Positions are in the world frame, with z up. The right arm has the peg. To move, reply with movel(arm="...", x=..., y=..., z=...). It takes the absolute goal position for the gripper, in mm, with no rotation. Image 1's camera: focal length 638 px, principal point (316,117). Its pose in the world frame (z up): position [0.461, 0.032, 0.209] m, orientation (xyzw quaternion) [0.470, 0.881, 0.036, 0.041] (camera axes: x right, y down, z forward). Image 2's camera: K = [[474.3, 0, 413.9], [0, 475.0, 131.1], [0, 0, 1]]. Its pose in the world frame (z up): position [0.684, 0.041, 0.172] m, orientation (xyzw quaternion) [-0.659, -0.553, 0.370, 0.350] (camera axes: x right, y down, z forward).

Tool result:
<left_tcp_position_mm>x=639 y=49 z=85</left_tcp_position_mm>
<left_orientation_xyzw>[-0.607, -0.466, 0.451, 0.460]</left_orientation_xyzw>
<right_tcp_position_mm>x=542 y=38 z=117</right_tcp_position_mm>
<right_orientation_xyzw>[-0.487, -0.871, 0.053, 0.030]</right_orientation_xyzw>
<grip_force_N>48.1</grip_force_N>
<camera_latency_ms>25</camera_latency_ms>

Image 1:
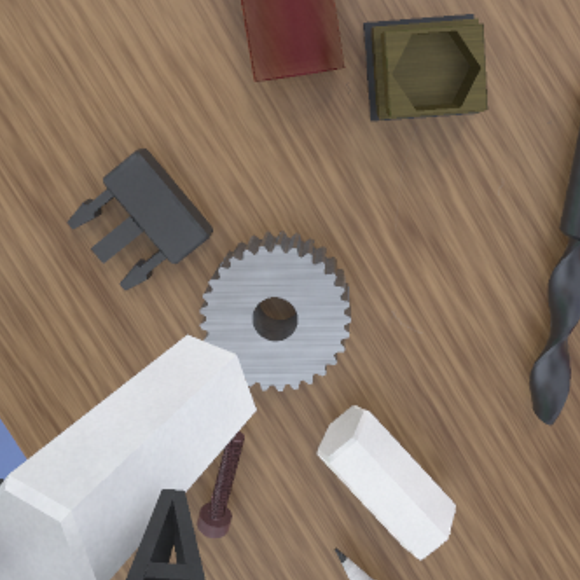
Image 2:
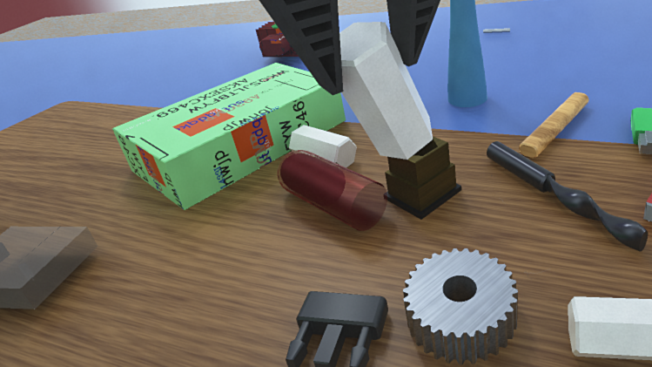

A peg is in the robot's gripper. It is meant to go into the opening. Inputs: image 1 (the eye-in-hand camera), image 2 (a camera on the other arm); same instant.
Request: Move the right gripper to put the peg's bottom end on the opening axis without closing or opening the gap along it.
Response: movel(arm="right", x=461, y=47, z=117)
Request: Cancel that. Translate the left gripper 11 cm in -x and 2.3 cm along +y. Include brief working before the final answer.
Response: Now at x=639 y=49 z=85
Move by x=-110 y=23 z=0
x: 639 - 110 = 529
y: 49 + 23 = 72
z: 85 + 0 = 85
So: movel(arm="left", x=529, y=72, z=85)
